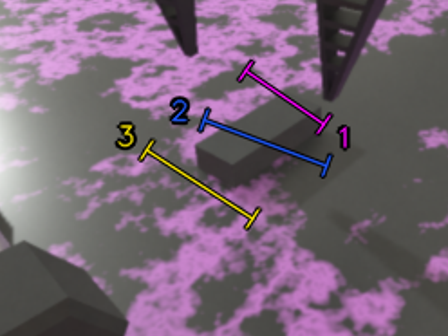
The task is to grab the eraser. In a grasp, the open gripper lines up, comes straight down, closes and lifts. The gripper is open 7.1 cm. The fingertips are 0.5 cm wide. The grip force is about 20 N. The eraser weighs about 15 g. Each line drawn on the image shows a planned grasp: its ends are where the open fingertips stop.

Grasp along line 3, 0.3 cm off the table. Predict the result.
The fingers miss it, and close on air.
